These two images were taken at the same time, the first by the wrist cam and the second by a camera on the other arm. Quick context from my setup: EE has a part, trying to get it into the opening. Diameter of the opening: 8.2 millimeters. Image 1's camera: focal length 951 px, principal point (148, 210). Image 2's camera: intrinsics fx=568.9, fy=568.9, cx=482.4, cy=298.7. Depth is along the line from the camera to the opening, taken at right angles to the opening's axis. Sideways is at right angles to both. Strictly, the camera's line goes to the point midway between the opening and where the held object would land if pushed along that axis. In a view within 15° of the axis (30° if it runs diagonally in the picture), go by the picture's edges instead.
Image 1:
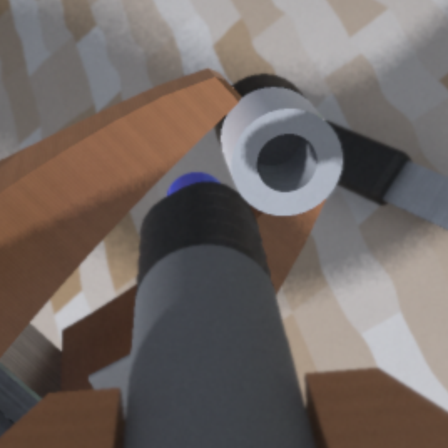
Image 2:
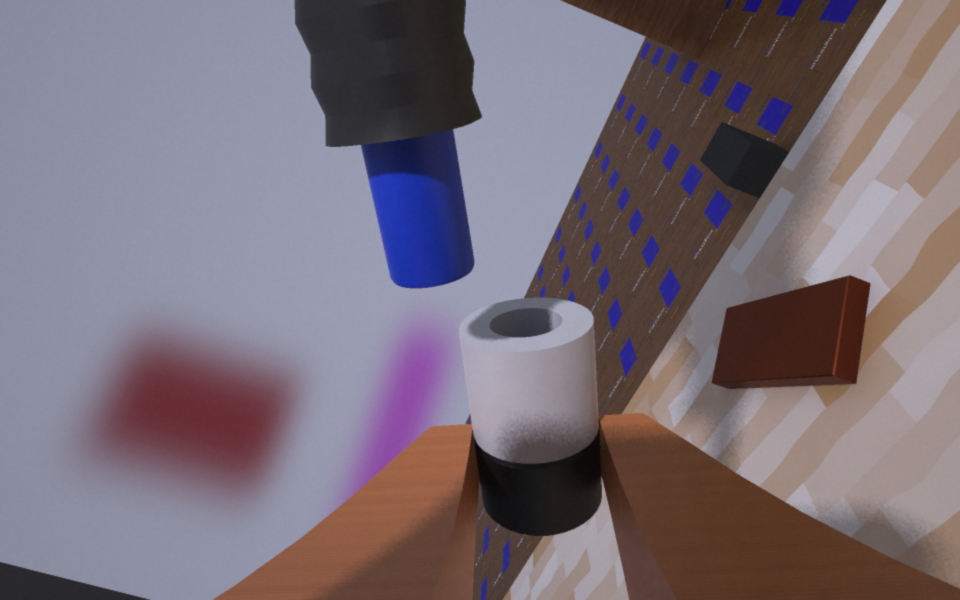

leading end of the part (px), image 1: (196, 200)
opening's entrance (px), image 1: (287, 163)
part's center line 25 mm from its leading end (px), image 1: (203, 282)
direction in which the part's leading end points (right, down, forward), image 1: [0.02, -0.34, 0.94]
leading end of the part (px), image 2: (433, 272)
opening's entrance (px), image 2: (525, 321)
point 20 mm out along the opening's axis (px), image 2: (508, 136)
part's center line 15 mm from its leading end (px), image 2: (399, 95)
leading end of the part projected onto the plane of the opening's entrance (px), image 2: (448, 372)
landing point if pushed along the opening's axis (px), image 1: (190, 175)
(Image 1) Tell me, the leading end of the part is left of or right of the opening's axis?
left
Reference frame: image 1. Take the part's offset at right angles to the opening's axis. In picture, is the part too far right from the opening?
No
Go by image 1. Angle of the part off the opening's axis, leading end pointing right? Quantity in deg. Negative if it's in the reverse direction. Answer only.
3
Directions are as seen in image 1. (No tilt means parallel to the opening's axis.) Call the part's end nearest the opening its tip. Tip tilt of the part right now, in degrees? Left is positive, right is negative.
-3°
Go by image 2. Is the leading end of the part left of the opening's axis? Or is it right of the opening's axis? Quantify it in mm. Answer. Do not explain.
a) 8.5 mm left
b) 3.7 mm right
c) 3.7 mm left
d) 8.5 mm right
a
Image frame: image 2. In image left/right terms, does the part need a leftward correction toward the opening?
No
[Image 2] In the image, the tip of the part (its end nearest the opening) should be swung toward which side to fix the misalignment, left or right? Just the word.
left
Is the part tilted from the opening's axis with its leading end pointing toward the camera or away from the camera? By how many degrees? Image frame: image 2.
2 degrees away
